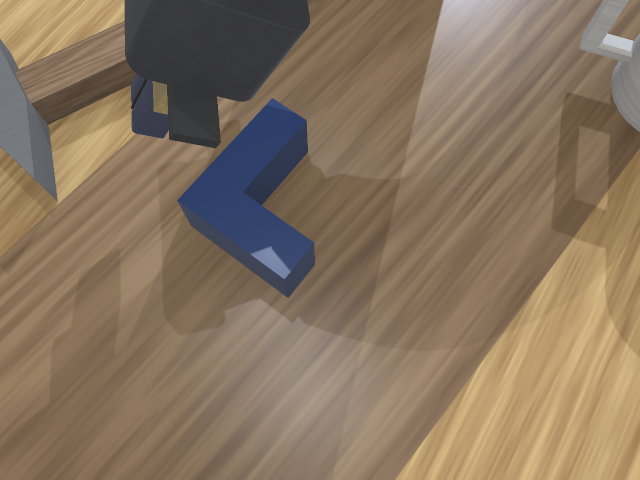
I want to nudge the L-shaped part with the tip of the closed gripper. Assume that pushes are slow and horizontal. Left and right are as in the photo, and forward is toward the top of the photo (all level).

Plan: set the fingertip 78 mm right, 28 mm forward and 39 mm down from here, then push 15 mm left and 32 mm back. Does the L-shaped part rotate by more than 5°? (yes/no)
no
